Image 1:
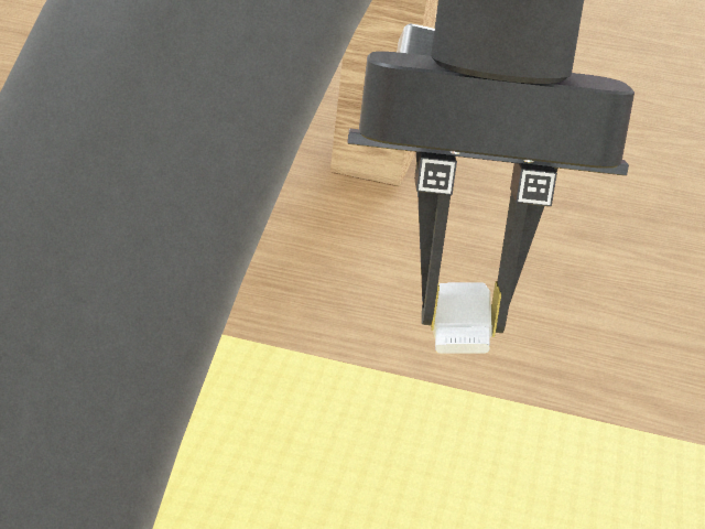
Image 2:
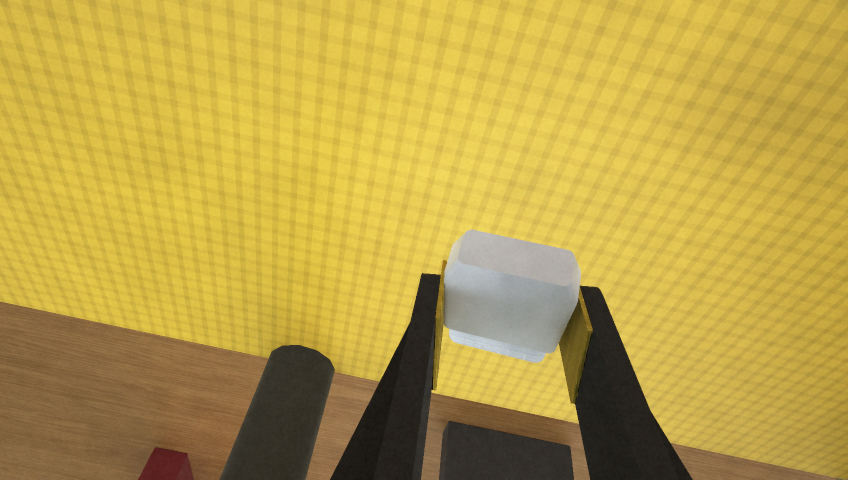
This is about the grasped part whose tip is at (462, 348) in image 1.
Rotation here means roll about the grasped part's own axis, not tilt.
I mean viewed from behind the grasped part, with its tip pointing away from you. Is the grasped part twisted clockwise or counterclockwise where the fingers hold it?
clockwise
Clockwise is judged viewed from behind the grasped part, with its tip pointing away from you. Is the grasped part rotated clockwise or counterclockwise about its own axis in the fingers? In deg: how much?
clockwise, 9.9 deg
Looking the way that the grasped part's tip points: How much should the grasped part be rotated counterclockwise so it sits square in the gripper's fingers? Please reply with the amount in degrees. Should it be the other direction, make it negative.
9.9
